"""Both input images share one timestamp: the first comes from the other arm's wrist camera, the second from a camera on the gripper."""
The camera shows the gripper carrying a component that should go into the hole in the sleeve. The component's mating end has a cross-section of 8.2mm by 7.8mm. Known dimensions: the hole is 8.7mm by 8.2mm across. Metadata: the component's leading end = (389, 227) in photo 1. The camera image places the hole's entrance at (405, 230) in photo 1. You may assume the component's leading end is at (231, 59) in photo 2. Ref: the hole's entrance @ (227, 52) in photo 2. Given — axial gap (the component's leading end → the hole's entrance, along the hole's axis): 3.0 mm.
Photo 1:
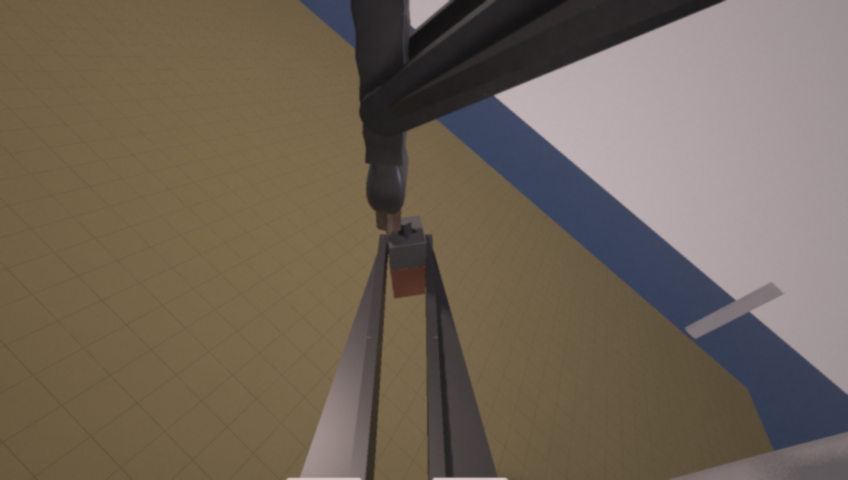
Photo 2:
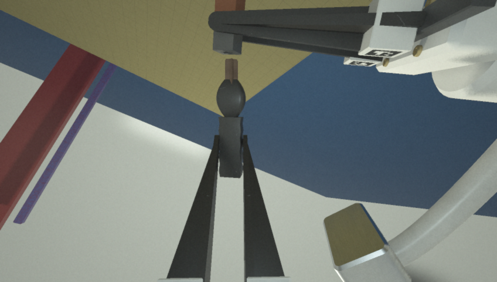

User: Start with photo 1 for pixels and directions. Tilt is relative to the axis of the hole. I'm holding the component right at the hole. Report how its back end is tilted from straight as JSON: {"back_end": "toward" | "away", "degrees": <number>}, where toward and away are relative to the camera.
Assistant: {"back_end": "toward", "degrees": 5.2}
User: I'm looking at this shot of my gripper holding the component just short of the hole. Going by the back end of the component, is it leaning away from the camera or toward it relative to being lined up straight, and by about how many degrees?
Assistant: Toward the camera, 5.2°
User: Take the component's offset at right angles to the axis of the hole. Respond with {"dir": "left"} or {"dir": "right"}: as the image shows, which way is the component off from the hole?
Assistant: {"dir": "left"}
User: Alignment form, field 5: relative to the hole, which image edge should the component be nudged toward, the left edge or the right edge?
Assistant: Right edge
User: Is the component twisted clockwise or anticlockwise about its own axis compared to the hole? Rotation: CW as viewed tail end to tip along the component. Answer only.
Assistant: clockwise
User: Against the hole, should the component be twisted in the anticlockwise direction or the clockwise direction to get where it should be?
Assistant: anticlockwise
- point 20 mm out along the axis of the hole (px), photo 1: (403, 187)
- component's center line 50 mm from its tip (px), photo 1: (385, 98)
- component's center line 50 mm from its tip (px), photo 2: (231, 137)
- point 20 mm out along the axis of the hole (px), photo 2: (225, 86)
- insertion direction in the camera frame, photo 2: [0.09, -0.98, -0.20]
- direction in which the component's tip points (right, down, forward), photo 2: [0.01, -0.99, -0.14]
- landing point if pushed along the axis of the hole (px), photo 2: (231, 54)
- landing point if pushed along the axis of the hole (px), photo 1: (389, 233)
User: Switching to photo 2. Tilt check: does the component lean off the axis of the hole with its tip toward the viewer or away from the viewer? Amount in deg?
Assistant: away, 4.0 degrees
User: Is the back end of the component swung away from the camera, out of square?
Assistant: No
